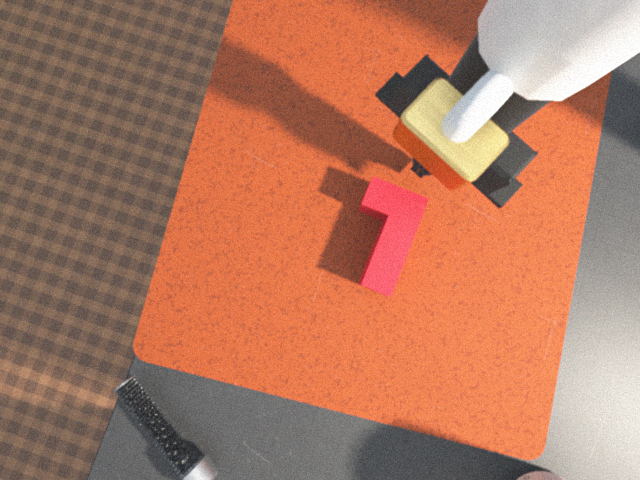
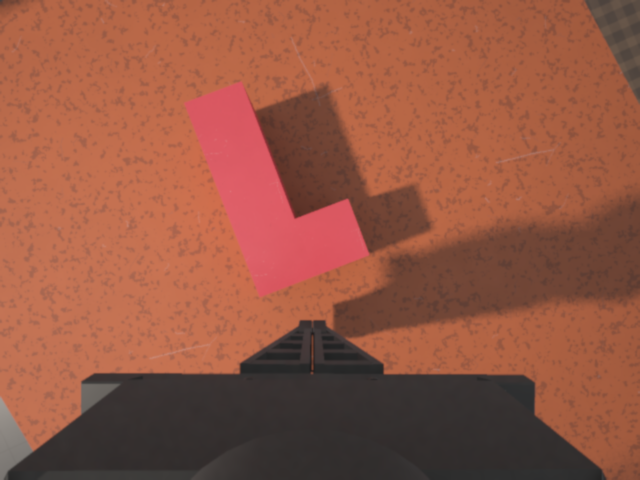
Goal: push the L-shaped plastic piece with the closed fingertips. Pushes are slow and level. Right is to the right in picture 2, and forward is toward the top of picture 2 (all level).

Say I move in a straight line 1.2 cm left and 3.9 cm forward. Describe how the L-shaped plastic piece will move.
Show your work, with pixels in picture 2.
The push goes from (312, 338) to (289, 261).
In picture 2, it goes mostly up.
The center of mass is at (273, 203).
The push's line passes through the center of mass.
Pushing up, through the center of mass, slides it with almost no turn.
Answer: It slides along with almost no turn.

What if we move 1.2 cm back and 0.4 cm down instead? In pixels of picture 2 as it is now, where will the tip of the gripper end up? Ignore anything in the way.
(312, 358)
